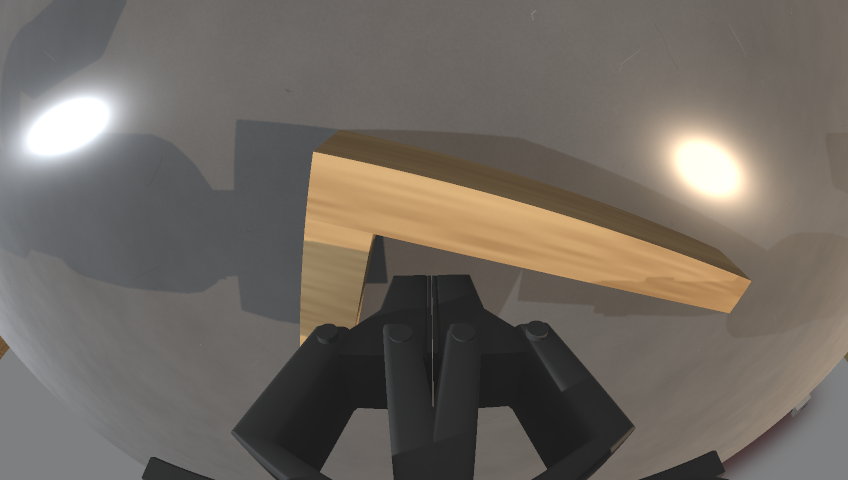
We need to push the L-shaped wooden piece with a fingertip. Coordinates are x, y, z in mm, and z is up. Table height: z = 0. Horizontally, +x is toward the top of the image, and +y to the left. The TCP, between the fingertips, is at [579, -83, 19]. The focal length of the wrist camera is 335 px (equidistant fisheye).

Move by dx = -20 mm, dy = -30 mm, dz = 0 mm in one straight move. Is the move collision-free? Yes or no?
Yes

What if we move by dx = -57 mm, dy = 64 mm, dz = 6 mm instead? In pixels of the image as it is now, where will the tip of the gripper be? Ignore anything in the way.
[271, 410]
